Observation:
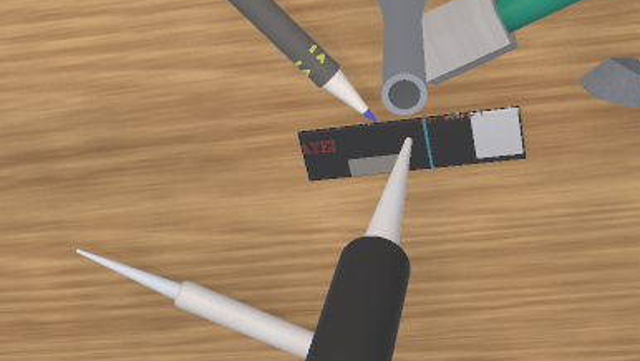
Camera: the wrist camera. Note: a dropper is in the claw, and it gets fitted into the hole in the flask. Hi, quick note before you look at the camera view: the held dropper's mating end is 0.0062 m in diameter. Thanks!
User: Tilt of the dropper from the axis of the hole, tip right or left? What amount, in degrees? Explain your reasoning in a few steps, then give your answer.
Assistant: Tip at (408, 140)
50 mm back along its center line: (365, 299)
If it were straight, that would be at (413, 302)
The difference has a component of 47.8 px left
At about 7.19 px/mm, that's 47.8 / 7.19 = 6.6 mm
Its rear end leans asin(6.6 / 50) = 8° that way, so its tip points right
=> right, 8 degrees
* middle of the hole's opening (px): (404, 94)
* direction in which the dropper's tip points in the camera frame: [0.15, -0.47, 0.87]
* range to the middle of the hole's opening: 19.5 cm
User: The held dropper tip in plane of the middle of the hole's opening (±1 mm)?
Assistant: no
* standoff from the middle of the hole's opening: 19.9 mm
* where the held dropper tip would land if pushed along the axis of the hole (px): (407, 96)
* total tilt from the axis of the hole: 8 degrees
